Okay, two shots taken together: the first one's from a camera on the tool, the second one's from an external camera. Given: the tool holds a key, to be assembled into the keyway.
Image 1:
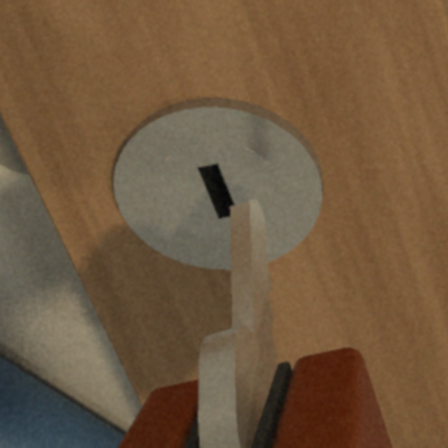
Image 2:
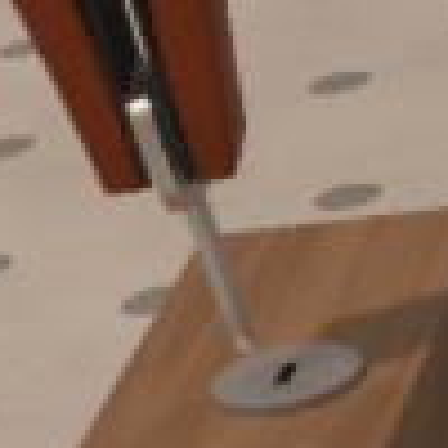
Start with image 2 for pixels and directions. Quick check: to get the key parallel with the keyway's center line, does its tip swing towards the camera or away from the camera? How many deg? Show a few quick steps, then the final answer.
If it were straight, the key would be seen about 69° from end-on
It's seen about 72° from end-on
Its back end leans 72 - 69 = 3° away from the camera, so its tip points towards the camera
Answer: 3° away
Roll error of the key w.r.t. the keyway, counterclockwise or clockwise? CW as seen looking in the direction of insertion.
counterclockwise
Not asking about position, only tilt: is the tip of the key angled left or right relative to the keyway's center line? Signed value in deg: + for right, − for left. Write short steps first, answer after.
Tip at (249, 349)
30 mm back along its center line: (174, 147)
If it were straight, that would be at (203, 142)
The difference has a component of 29.1 px left
At about 7.55 px/mm, that's 29.1 / 7.55 = 3.9 mm
Its back end leans asin(3.9 / 30) = 7° that way, so its tip points right
Answer: 7
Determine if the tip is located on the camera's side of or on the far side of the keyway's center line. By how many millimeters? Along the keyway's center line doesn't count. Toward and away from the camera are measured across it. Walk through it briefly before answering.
Image 2: tip at (249, 349), keyway at (285, 374)
Image 1: tip at (250, 209), keyway at (218, 191)
Let g be the gap along the axis, d the offset away from image 2's camera, and s the offset to the right in image 2
s ≈ -4.0 mm
In image 2 it looks 4.4 mm out along the axis: 0.93 g + 0.37 d = 4.4
In image 1 it looks 3.4 mm across the axis (right is positive): 0.69 d - 0.72 s = 3.4
Solving: g = 4.4 mm, d = 0.8 mm
Answer: 0.8 mm to the far side
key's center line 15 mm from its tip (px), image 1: (254, 316)
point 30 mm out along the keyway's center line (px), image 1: (170, 426)
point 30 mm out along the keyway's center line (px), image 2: (240, 168)
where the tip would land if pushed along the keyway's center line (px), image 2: (256, 378)
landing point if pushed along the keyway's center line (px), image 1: (255, 179)
